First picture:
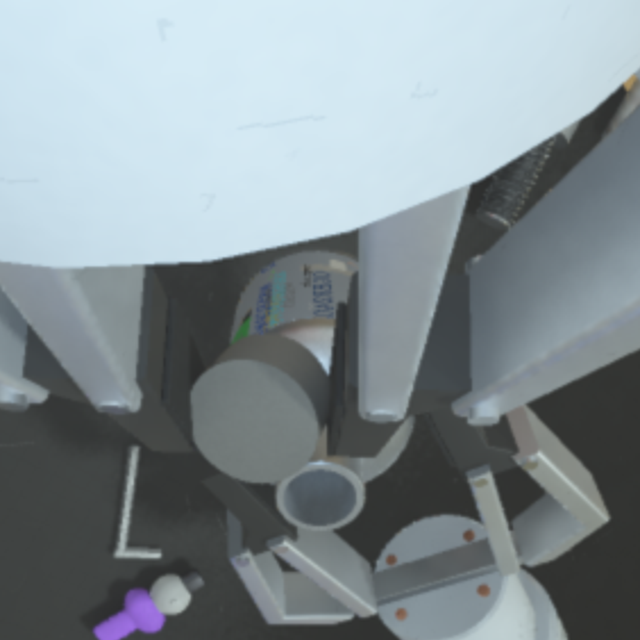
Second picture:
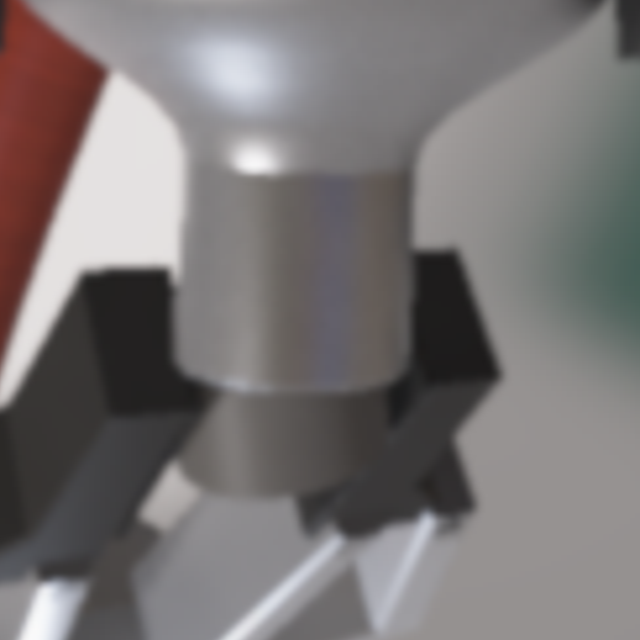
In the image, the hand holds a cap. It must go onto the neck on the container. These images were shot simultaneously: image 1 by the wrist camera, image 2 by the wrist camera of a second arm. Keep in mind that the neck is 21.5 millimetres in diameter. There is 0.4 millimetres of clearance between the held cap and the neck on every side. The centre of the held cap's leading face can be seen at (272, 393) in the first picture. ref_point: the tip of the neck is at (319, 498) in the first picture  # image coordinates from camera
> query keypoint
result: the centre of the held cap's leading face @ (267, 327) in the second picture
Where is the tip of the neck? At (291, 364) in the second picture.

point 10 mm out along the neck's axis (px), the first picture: (320, 527)
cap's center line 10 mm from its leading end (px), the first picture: (258, 413)
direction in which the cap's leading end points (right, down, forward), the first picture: [0.22, -0.51, 0.83]
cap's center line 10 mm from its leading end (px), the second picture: (277, 406)
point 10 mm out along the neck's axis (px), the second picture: (286, 470)
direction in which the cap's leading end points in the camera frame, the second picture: [-0.10, -0.95, -0.30]
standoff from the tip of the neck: 4 mm
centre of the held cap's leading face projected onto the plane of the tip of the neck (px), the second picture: (268, 296)
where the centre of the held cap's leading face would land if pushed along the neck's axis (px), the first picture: (272, 384)

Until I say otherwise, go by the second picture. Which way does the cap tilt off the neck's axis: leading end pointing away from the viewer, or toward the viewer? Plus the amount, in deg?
toward, 12°

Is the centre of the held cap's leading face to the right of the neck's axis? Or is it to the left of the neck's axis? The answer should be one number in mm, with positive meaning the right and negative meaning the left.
-3

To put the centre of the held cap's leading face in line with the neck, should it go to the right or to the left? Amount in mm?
right, 3 mm

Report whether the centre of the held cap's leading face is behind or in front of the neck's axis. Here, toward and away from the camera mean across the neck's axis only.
behind

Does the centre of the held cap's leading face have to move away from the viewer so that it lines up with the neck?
no
